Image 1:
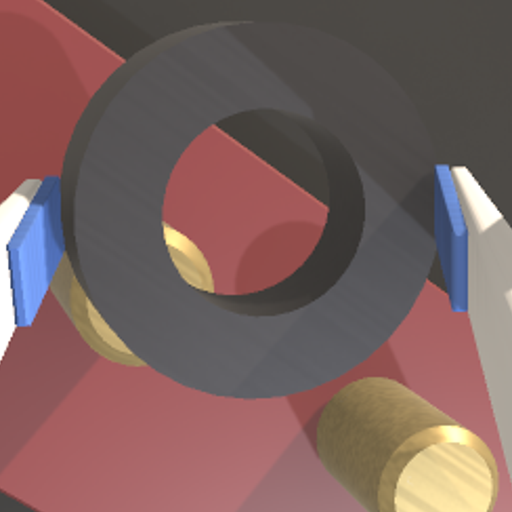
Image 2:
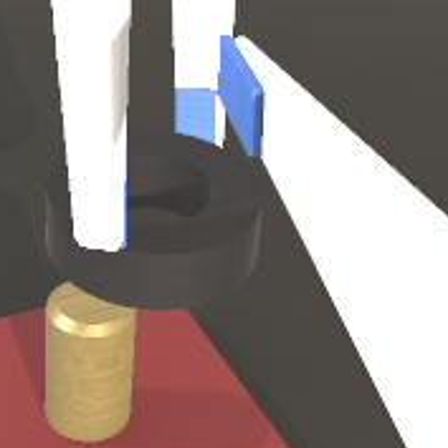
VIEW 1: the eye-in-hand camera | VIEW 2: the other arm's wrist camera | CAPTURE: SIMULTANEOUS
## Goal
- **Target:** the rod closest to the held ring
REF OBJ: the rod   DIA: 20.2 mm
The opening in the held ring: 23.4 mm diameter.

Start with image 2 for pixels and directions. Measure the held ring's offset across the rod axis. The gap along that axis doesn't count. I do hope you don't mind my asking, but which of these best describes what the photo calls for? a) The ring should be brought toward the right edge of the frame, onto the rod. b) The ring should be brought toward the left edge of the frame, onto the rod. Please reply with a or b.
b

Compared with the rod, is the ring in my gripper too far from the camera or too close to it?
It's too close to the camera.

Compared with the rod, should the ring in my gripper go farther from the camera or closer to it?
It should go farther from the camera.

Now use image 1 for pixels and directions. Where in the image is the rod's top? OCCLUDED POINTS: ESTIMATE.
[145, 298]

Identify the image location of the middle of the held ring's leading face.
[237, 199]

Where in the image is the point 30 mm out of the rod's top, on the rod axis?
[191, 344]

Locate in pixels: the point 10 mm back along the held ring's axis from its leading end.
[258, 209]

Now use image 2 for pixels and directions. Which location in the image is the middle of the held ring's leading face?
[151, 242]

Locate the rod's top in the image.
[91, 300]

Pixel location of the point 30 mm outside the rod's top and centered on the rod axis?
[95, 190]

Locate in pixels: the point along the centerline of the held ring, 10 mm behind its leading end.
[153, 201]

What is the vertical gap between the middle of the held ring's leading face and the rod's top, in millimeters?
27.5 mm

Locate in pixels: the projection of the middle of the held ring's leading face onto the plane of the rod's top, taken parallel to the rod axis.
[143, 344]

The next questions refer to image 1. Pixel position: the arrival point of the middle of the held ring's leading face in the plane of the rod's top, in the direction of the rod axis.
[189, 176]
